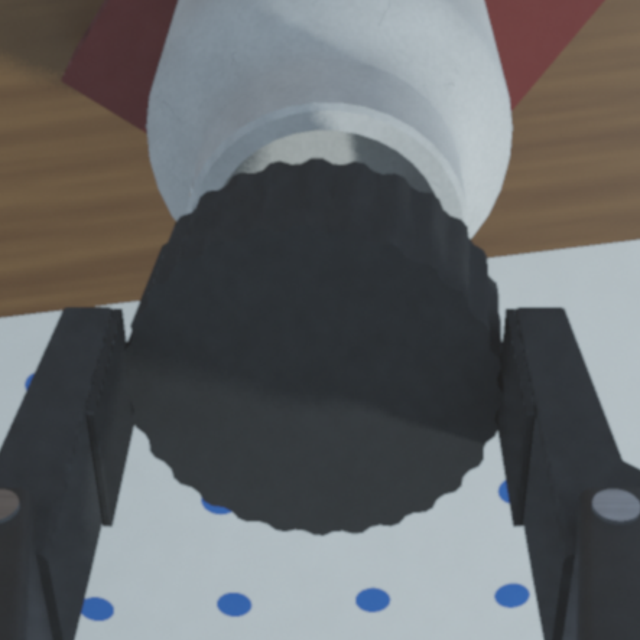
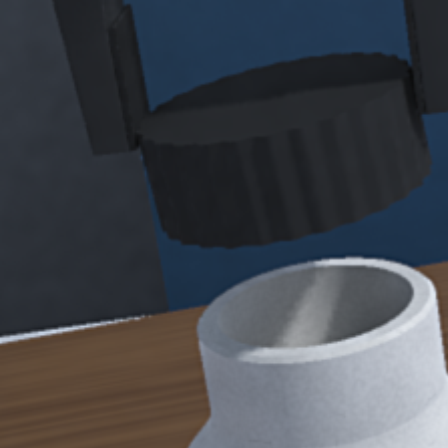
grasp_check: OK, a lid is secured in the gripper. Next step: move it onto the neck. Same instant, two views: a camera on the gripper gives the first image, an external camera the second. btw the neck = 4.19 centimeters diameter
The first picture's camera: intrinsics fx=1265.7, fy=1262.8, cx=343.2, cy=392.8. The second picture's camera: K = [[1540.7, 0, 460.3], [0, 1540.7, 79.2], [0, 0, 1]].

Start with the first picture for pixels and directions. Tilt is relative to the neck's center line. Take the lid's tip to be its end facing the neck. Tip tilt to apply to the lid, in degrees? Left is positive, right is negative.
+5°
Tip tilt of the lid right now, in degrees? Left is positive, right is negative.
-5°
